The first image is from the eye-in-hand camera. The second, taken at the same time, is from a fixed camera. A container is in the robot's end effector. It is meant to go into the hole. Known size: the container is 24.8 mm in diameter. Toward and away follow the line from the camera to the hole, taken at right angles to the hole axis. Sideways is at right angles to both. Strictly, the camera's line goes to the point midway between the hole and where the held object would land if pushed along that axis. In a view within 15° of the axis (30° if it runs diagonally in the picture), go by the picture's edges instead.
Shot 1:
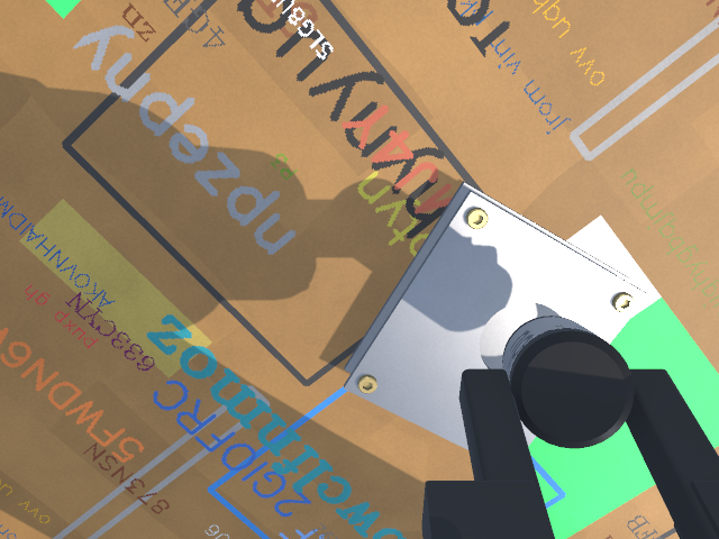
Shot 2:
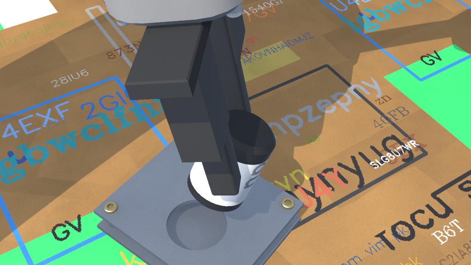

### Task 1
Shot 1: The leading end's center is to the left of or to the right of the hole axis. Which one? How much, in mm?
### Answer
right, 3.8 mm
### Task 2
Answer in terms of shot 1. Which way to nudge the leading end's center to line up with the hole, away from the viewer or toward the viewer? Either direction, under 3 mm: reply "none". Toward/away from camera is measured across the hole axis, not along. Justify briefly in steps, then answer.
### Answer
Shot 1: leading end at [550, 361], hole at [523, 342]
Shot 2: leading end at [214, 191], hole at [196, 224]
Let g be the gap along the axis, d the offset away from shot 1's camera, and s the offset to the right in shot 1
s ≈ 3.8 mm
In shot 1 it looks 7.4 mm out along the axis: 0.51 g + 0.86 d - 0.02 s = 7.4
In shot 2 it looks 13.1 mm out along the axis: 0.56 g - 0.29 d - 0.77 s = 13.1
Solving: g = 25.3 mm, d = -6.3 mm
Answer: away
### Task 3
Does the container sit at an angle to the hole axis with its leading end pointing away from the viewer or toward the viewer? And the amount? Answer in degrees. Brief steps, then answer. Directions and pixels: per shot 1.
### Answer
If it were straight, the container would be seen about 33° from end-on
It's seen about 12° from end-on
Its rear end leans 33 - 12 = 21° toward the viewer, so its leading end points away from the viewer
Answer: away, 21 degrees
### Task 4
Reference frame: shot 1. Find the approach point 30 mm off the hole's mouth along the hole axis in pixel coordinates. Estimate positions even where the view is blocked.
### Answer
[552, 395]
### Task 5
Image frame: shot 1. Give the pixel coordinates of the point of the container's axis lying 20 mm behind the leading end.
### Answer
[561, 376]
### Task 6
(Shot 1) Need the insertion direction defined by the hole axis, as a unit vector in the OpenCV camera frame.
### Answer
[0.00, -0.35, 0.94]
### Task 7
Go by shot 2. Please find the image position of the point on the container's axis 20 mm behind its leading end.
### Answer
[232, 157]
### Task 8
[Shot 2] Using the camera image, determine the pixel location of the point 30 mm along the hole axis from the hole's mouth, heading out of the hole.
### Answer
[196, 182]
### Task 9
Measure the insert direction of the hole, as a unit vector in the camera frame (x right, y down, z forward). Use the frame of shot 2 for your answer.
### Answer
[-0.04, 0.68, 0.73]
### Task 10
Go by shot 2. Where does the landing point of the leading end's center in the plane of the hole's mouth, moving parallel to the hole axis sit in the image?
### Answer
[213, 226]
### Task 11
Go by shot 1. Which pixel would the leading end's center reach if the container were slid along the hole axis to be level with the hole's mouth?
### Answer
[525, 320]
